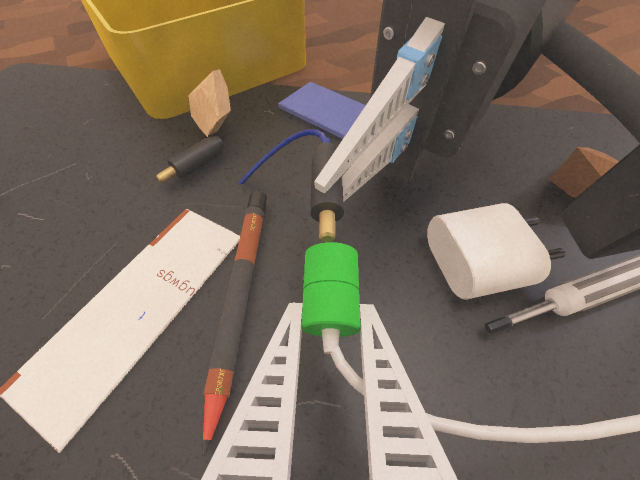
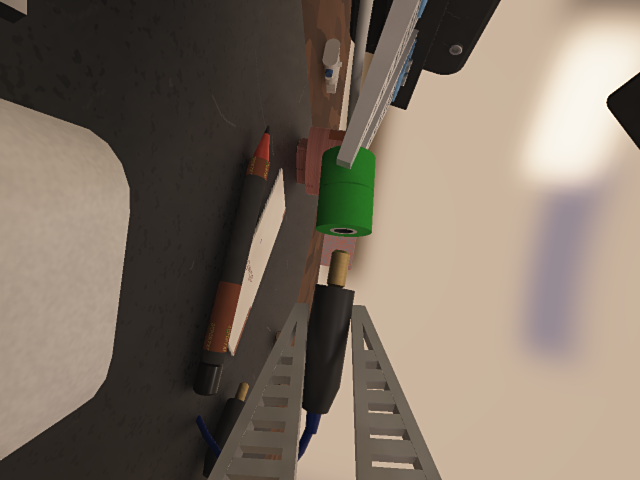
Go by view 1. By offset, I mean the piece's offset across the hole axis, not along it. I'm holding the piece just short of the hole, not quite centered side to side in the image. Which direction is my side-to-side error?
Leftward.
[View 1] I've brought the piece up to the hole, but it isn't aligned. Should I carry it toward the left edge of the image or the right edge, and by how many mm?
The right edge, 1.3 mm
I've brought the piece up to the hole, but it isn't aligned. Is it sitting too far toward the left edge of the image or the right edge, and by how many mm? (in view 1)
The left edge, 1.3 mm
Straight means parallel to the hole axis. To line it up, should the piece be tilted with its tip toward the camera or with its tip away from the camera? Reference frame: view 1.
Tilt it 5° with its tip away from the camera.
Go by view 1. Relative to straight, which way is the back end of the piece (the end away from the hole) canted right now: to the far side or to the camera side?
Far side
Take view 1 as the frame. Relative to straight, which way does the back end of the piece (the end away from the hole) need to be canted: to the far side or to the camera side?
Camera side
